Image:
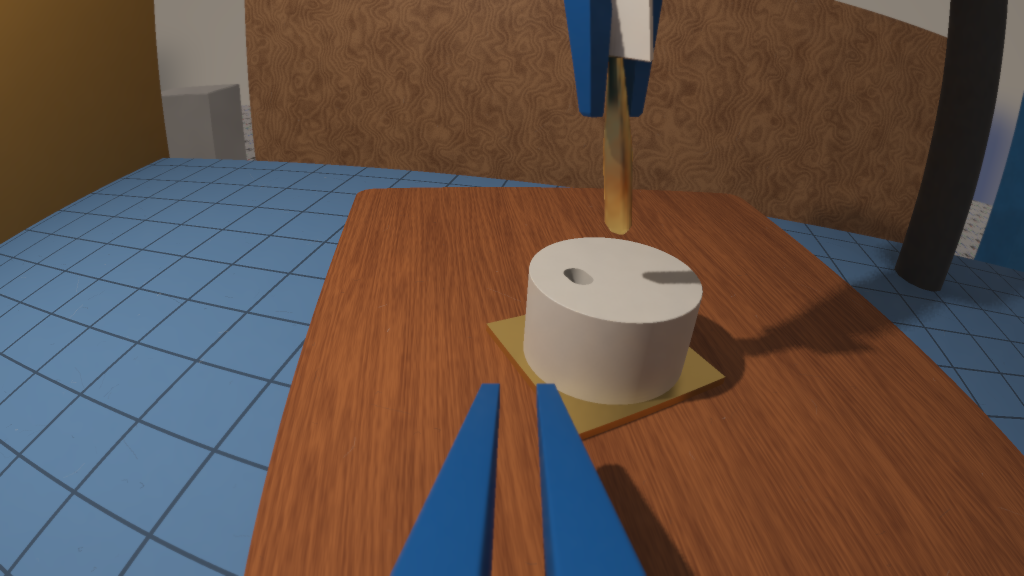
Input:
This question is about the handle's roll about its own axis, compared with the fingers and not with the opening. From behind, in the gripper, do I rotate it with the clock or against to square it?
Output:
with
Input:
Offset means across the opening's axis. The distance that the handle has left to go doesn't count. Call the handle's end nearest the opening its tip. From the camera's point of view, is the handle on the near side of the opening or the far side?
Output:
The near side.
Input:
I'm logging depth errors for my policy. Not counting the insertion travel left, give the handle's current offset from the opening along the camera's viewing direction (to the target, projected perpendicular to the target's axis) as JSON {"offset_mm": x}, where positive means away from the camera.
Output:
{"offset_mm": -1.5}
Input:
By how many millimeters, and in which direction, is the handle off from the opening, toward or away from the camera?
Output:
1.5 mm toward the camera
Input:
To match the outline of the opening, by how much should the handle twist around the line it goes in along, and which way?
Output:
Clockwise, 23.2°.
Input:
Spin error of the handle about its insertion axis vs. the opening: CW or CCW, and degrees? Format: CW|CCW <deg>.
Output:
CCW 23.2
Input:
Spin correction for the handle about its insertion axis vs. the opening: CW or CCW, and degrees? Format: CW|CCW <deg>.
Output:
CW 23.2
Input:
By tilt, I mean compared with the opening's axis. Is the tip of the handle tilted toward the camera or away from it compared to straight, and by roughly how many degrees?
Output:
Away from the camera, 10.8°
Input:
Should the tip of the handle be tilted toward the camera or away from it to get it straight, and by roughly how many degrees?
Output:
Toward the camera, 10.8°
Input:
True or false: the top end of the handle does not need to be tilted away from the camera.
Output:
False
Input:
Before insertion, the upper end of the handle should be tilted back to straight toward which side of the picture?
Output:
Right
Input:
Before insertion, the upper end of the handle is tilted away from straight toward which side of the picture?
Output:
Left
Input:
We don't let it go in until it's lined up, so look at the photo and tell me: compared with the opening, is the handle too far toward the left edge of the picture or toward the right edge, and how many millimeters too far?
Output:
Toward the right edge, 15.0 mm
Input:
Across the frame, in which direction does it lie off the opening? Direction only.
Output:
right
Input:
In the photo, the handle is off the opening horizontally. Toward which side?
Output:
The right side
